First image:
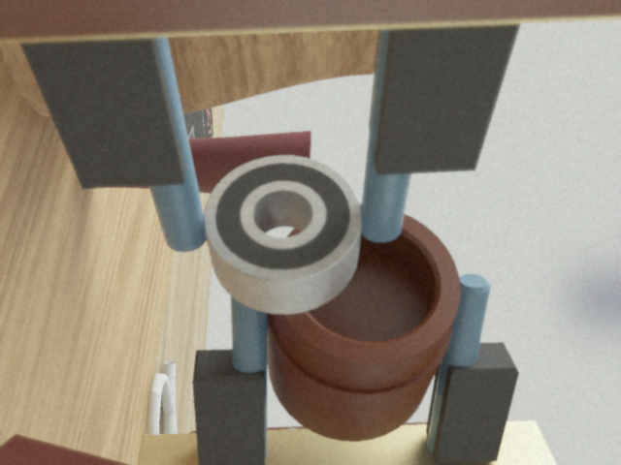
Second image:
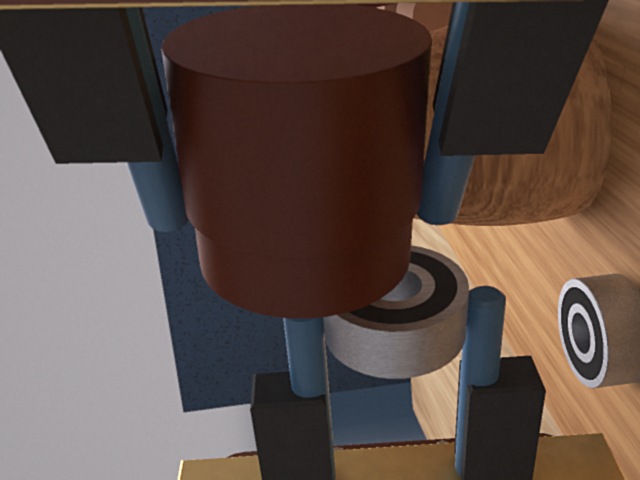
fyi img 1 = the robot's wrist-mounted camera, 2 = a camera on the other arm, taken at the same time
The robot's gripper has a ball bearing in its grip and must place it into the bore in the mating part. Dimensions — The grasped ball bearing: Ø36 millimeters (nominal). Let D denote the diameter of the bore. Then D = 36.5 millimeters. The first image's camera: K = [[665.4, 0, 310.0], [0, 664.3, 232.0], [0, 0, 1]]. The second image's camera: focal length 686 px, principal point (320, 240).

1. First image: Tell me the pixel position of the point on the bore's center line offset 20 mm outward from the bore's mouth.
(376, 230)

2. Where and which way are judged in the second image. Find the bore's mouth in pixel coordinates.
(305, 252)

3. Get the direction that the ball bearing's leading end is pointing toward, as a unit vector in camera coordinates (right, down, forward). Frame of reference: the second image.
[-0.07, -0.84, -0.53]

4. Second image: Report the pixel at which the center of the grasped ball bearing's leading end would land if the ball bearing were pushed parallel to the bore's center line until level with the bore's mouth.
(395, 245)

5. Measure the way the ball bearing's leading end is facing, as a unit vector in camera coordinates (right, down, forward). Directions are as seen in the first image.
[0.00, 0.59, 0.81]

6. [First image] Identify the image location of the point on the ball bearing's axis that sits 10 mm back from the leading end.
(283, 225)

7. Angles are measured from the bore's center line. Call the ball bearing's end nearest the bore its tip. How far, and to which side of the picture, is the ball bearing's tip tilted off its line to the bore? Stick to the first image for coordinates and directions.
2° to the right

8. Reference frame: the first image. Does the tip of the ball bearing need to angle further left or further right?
Further left

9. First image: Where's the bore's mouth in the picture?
(366, 276)

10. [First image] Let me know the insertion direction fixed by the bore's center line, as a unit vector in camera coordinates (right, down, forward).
[-0.05, 0.60, 0.80]

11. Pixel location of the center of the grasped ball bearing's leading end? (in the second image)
(394, 284)

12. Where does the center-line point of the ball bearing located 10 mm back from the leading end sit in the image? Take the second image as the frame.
(394, 316)

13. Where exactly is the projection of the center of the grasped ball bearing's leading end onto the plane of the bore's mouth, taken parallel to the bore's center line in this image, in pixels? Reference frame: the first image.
(284, 274)

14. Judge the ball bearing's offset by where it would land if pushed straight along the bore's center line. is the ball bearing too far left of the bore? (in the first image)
yes

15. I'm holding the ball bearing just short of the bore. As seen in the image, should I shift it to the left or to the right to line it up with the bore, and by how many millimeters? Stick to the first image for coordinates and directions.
To the right, 21 mm

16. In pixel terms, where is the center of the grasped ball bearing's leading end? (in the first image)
(284, 249)

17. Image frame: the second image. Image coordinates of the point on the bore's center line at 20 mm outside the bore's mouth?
(307, 318)
